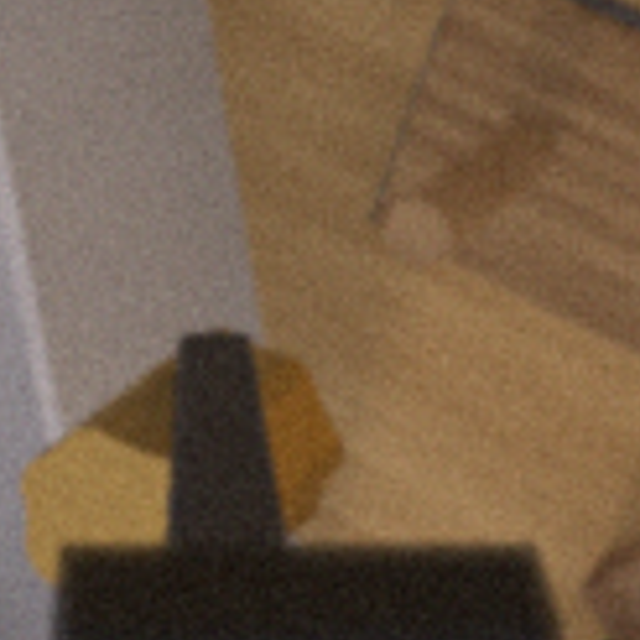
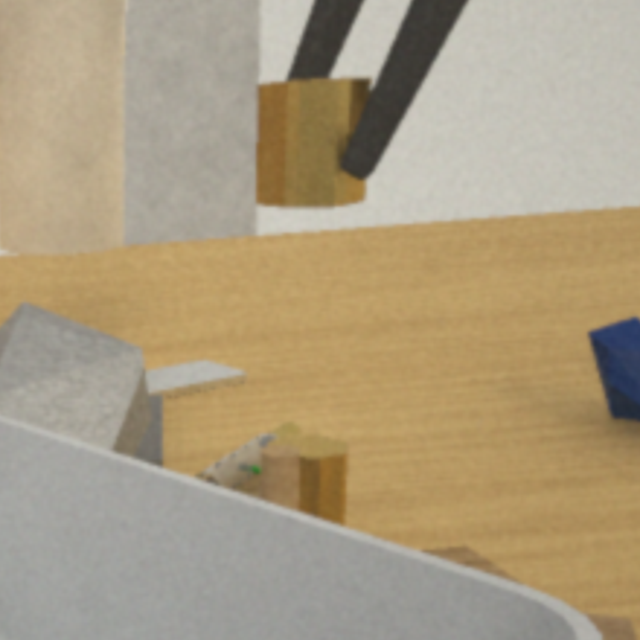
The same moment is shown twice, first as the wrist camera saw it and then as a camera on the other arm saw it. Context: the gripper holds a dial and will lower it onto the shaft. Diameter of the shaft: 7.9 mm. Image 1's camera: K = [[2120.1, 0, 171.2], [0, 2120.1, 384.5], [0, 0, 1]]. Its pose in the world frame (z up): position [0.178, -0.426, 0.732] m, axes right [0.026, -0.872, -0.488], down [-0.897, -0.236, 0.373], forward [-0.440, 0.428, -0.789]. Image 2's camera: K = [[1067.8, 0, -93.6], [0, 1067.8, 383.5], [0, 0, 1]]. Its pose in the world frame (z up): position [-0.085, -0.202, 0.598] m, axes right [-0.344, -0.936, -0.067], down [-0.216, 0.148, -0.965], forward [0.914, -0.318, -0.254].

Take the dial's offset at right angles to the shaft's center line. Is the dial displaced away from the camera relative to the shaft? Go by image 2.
Yes
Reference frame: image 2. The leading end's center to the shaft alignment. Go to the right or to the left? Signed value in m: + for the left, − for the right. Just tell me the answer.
0.004
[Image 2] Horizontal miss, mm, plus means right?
4 mm
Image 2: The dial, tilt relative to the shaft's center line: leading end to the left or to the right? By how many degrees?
1 deg left
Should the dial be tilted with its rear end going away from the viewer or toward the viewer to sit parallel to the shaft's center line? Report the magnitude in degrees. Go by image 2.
1 deg away
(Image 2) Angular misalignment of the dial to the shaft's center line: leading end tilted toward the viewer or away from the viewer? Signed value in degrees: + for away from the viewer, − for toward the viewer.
1
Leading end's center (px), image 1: (245, 429)
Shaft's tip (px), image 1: (417, 234)
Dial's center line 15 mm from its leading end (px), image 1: (164, 498)
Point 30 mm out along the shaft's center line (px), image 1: (300, 328)
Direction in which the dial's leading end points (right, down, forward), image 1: [0.49, -0.39, 0.78]
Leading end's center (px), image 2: (309, 201)
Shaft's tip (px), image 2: (280, 450)
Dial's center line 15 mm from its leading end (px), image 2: (312, 123)
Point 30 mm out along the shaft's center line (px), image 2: (283, 309)
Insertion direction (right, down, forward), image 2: [0.07, 0.96, 0.25]
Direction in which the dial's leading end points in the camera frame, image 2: [0.07, 0.96, 0.28]
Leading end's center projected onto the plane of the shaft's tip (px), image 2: (301, 448)
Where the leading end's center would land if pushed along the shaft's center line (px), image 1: (455, 251)
